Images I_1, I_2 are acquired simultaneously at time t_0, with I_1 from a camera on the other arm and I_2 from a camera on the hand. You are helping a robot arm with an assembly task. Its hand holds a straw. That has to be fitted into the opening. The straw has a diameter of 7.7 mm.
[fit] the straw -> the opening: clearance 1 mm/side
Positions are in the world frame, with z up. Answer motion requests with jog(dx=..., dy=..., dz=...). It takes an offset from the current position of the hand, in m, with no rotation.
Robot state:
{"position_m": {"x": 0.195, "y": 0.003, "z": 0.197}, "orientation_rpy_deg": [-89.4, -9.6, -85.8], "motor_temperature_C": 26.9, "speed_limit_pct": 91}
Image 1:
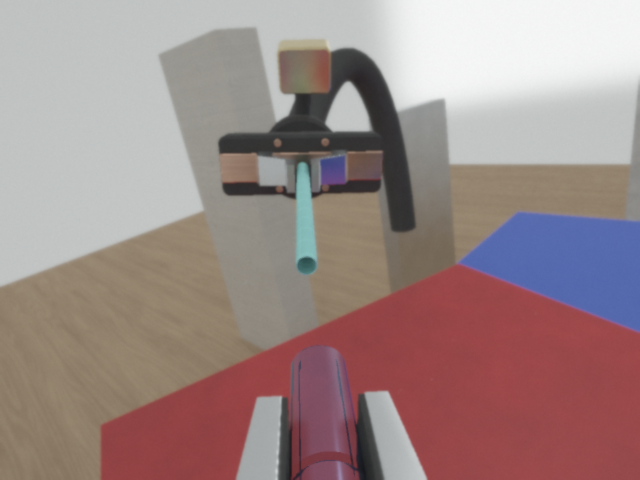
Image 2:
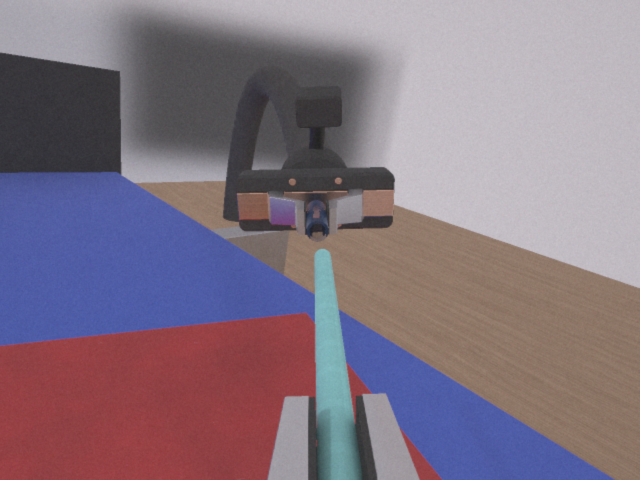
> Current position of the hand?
{"x": 0.195, "y": 0.003, "z": 0.197}
